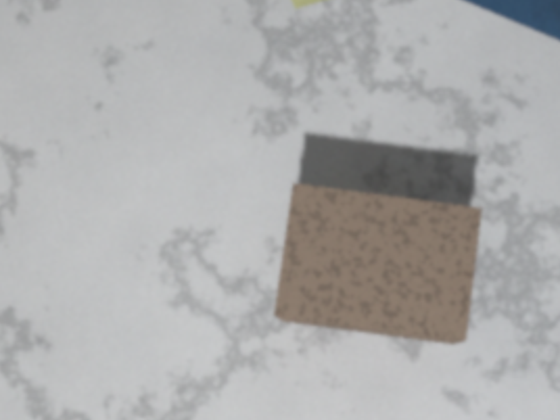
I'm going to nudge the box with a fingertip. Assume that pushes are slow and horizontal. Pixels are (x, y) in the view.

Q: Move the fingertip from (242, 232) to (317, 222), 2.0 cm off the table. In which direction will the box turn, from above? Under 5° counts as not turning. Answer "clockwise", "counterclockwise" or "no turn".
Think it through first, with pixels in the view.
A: In the view, it goes mostly right.
The center of mass is at (377, 268).
The push's line passes above the center of mass.
Pushing right, above the center of mass, turns it clockwise.
Answer: clockwise
